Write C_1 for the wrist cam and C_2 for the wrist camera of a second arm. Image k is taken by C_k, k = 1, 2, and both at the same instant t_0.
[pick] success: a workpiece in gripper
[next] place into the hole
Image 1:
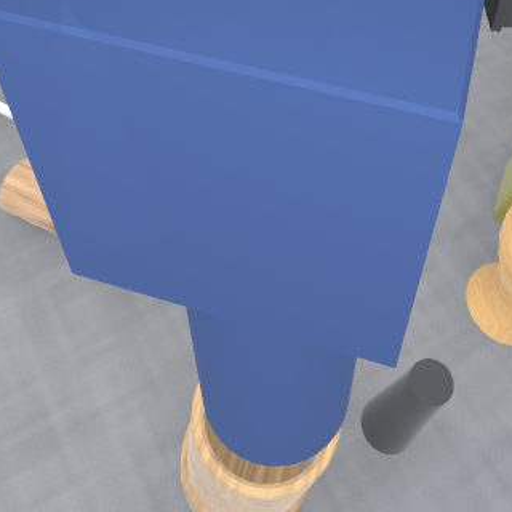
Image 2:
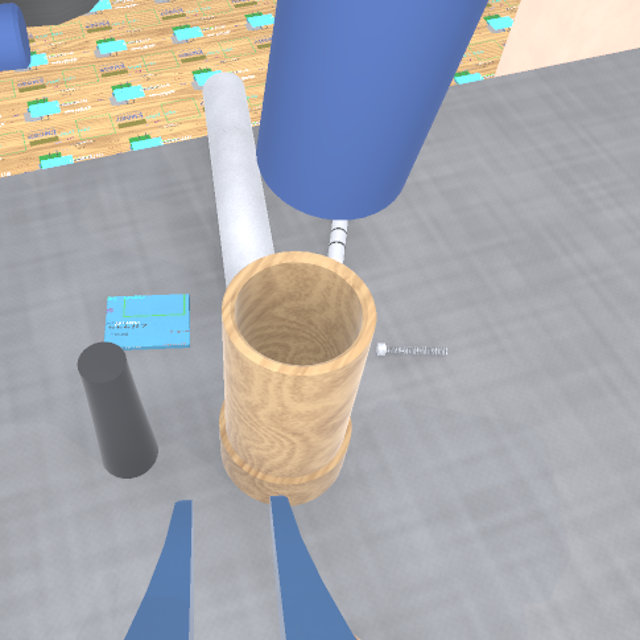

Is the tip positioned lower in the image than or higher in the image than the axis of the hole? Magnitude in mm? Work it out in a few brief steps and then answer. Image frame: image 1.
Tip at (275, 390), hole at (267, 412)
Gap along the axis ≈ 42.0 mm
Pushed straight in, it lands at (257, 432)
Its miss has a component of 20.0 px toward the bottom of the picture
Scale that way ≈ 4.33 px/mm
Offset = 20.0 / 4.33 = 4.6 mm
Answer: Lower, 4.6 mm
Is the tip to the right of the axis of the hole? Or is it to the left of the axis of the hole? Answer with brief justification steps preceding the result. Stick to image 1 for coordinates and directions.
Tip at (275, 390), hole at (267, 412)
Gap along the axis ≈ 42.0 mm
Pushed straight in, it lands at (257, 432)
Its miss has a component of 9.1 px left
Scale that way ≈ 3.98 px/mm
Offset = 9.1 / 3.98 = 2.3 mm
Answer: Left
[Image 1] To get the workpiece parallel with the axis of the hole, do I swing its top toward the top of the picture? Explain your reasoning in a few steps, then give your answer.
Tip at (275, 390)
50 mm back along its center line: (276, 271)
If it were straight, that would be at (310, 310)
The difference has a component of 39.3 px toward the top of the picture
At about 6.26 px/mm, that's 39.3 / 6.26 = 6.3 mm
Its top leans asin(6.3 / 50) = 7° that way, so its tip points toward the bottom of the picture
Answer: No
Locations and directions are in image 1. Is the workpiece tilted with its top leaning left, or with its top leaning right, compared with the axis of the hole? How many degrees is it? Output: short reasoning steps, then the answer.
Tip at (275, 390)
50 mm back along its center line: (276, 271)
If it were straight, that would be at (310, 310)
The difference has a component of 33.1 px left
At about 6.31 px/mm, that's 33.1 / 6.31 = 5.2 mm
Its top leans asin(5.2 / 50) = 6° that way, so its tip points right
Answer: Left, 6°
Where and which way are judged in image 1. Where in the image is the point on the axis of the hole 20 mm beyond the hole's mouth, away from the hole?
(275, 393)
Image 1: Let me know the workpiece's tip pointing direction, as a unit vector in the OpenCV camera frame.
[0.00, 0.69, 0.72]
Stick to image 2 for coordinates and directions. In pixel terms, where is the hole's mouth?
(299, 308)
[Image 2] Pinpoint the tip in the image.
(330, 164)
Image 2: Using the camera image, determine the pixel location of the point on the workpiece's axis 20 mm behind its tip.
(353, 86)
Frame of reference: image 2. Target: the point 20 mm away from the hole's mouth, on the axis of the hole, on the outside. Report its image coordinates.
(305, 253)
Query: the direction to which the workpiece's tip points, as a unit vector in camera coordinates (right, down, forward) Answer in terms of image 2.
[-0.07, 0.44, 0.89]
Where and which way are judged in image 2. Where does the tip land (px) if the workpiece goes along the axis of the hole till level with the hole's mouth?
(311, 295)
